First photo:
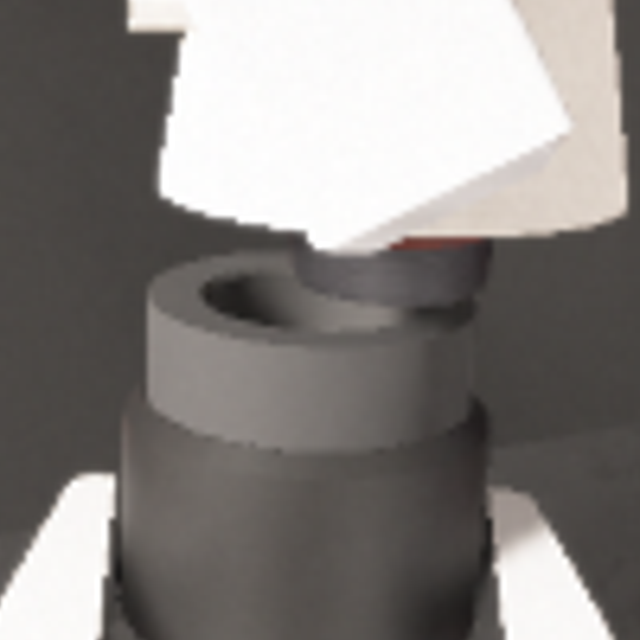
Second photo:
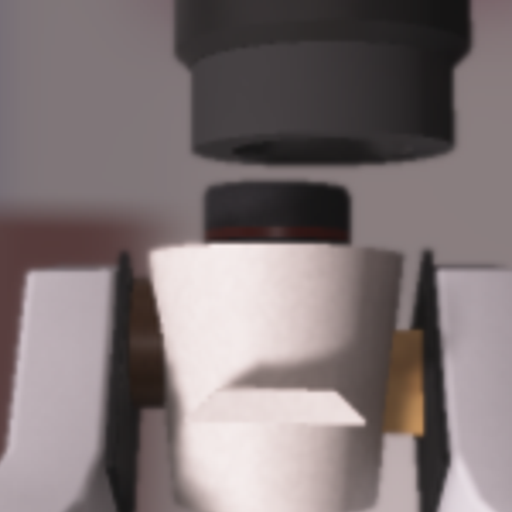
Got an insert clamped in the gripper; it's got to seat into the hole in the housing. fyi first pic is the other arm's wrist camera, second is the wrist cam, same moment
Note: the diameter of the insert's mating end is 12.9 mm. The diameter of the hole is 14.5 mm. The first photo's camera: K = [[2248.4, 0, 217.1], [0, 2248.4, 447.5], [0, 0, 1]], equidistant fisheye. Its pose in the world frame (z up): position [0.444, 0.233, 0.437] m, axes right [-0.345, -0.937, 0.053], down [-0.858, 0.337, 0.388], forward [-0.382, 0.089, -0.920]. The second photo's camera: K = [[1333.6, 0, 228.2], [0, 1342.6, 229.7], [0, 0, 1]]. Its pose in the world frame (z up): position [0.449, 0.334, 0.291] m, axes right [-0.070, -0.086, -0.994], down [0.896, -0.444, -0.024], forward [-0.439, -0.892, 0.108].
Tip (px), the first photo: (390, 277)
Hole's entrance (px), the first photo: (313, 296)
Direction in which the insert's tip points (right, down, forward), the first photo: [-0.02, 0.93, 0.36]
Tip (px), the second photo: (276, 188)
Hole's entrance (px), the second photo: (322, 150)
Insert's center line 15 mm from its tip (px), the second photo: (275, 361)
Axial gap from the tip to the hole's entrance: 2.6 mm
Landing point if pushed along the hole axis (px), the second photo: (276, 158)
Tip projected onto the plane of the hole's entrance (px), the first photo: (388, 316)
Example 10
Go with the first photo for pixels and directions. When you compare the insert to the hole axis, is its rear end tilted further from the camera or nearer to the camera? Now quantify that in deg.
0.6° nearer
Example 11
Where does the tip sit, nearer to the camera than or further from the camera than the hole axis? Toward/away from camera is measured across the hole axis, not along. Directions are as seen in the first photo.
Nearer
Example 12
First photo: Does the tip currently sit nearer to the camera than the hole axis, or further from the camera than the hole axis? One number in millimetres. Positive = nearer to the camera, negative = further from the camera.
3.6
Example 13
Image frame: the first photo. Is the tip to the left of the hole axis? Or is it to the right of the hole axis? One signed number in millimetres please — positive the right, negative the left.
5.0
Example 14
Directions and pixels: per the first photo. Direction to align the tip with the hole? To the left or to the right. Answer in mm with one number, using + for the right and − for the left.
-5.0
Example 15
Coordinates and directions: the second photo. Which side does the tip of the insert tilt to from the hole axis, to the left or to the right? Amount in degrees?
0.6° right
